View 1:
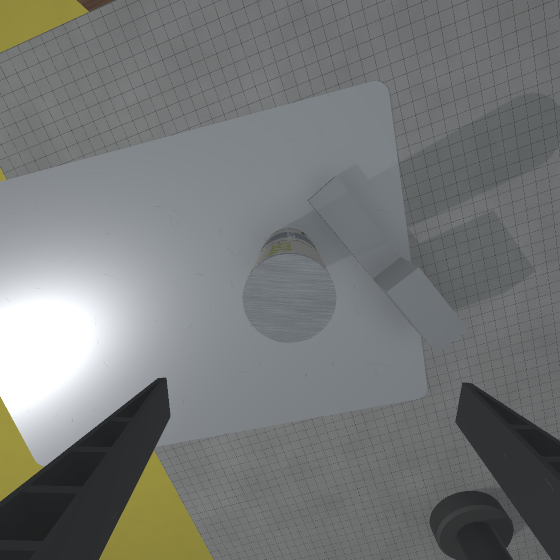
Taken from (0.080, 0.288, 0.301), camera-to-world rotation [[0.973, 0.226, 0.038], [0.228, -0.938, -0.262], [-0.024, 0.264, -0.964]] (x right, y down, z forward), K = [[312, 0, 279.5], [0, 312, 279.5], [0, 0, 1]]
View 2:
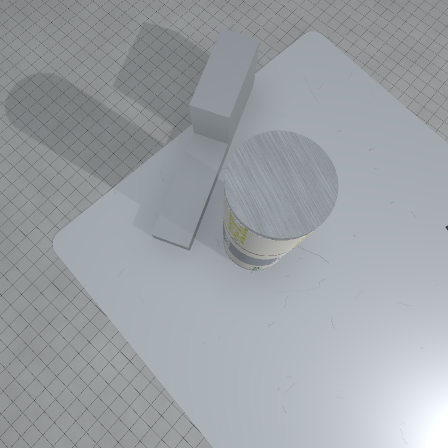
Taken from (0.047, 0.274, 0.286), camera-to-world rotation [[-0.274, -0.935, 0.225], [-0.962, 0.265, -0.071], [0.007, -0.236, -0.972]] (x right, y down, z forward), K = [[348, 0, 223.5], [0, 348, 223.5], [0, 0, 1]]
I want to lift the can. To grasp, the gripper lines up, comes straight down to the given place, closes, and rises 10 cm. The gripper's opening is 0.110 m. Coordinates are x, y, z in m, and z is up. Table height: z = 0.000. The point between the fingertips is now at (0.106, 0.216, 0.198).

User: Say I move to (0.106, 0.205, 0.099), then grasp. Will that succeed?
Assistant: No.

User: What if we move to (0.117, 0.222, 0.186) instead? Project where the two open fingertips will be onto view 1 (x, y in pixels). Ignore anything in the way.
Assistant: (206, 372) and (471, 376)

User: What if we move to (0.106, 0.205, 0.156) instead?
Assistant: (195, 365) and (407, 368)
